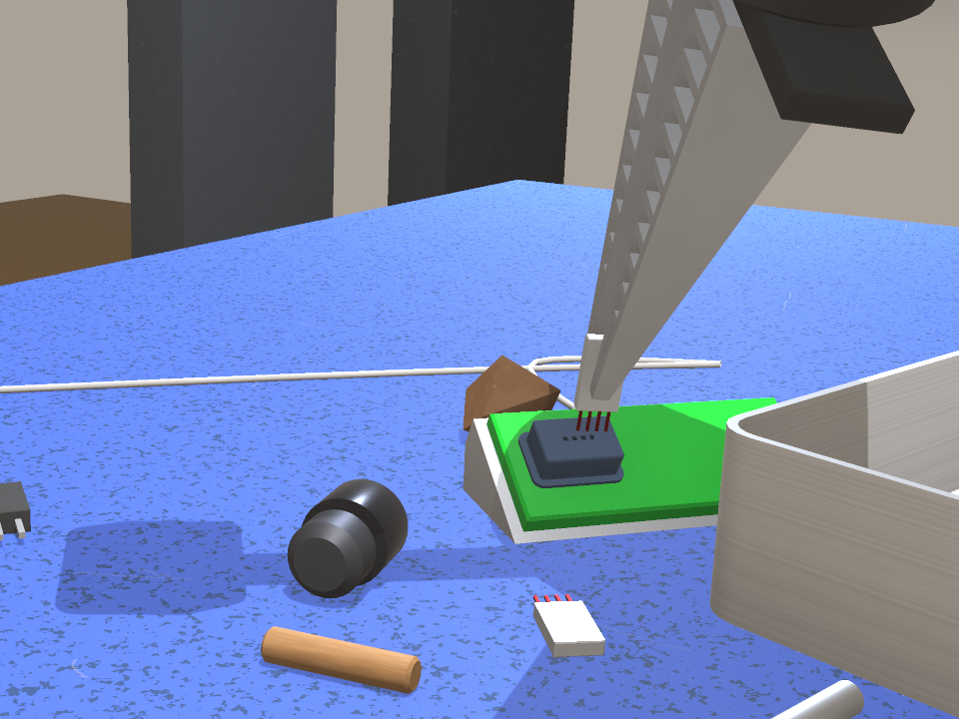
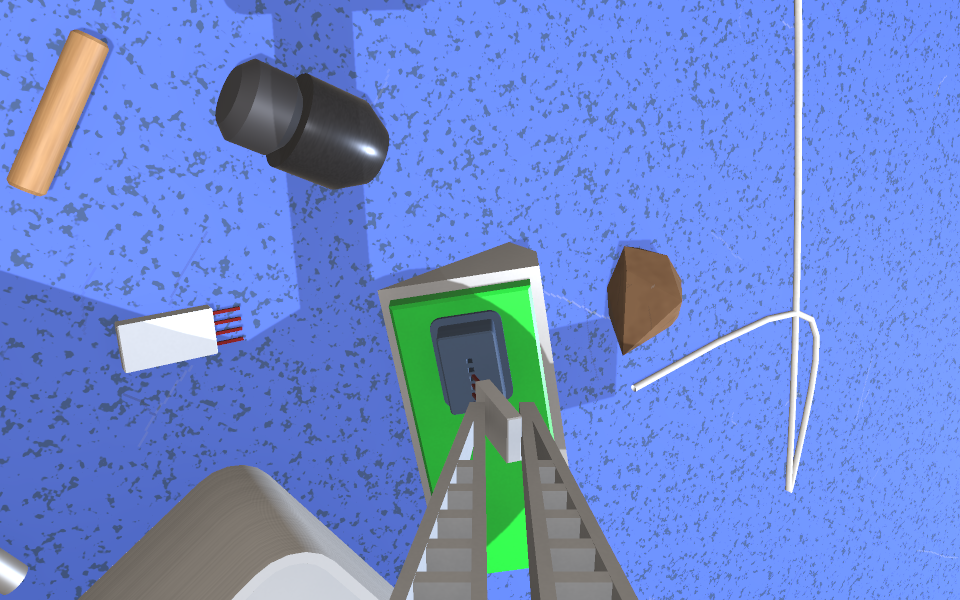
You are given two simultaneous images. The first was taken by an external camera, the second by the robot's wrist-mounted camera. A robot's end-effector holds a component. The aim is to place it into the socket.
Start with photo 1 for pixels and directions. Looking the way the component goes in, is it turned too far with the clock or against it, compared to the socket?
With it
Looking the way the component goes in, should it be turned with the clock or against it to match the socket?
Against it
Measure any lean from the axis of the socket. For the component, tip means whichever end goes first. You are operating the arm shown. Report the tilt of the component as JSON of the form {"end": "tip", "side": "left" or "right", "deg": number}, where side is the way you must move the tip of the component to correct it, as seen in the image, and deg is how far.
{"end": "tip", "side": "left", "deg": 11}
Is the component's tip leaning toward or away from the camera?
It's leaning toward the camera.
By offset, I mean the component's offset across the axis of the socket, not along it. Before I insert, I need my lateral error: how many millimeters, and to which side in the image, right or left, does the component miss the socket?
2 mm, right
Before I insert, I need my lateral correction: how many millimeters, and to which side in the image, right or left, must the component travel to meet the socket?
2 mm, left
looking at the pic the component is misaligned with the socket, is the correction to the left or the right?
to the left
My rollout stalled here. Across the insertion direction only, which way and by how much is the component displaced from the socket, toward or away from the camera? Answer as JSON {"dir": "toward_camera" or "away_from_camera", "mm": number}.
{"dir": "away_from_camera", "mm": 1}
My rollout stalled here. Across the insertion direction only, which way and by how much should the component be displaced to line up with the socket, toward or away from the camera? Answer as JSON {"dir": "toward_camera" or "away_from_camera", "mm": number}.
{"dir": "toward_camera", "mm": 1}
